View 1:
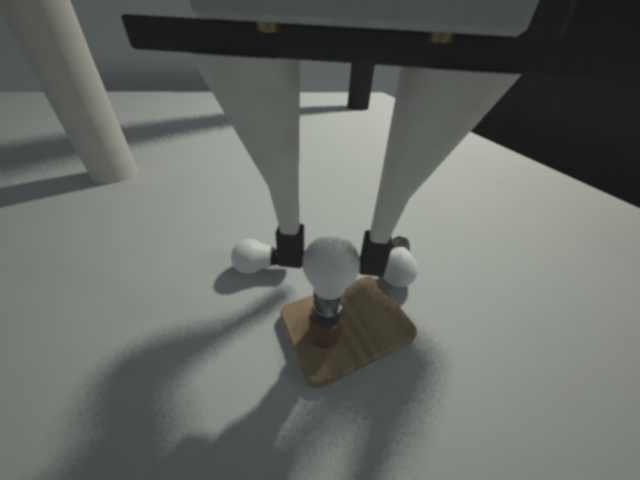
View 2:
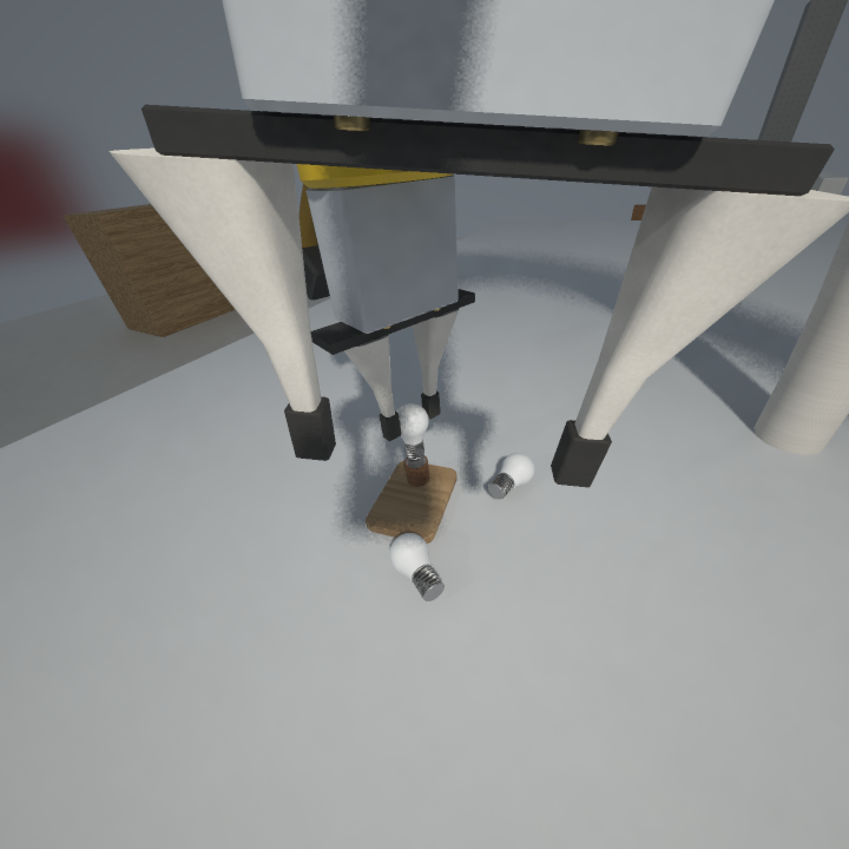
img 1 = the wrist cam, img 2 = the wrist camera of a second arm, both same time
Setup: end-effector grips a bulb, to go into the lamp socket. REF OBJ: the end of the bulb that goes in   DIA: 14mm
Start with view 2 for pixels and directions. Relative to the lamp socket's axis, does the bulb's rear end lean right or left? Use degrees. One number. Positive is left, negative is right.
0
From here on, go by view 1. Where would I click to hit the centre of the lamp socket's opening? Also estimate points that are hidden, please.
[326, 314]
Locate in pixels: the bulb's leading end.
[327, 305]
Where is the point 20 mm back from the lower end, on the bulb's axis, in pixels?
[329, 277]
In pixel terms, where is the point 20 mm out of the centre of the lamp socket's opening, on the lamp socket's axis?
[328, 288]
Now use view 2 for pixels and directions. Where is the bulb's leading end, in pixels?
[415, 453]
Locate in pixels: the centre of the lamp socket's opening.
[416, 461]
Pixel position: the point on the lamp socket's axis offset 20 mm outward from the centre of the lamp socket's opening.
[413, 439]
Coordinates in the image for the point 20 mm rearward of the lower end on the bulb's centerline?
[412, 431]
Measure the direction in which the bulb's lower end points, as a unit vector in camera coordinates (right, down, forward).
[0.08, 0.81, 0.58]
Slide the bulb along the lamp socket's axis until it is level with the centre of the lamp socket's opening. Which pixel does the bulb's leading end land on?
[416, 461]
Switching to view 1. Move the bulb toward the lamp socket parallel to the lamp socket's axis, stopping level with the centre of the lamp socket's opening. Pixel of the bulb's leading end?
[326, 314]
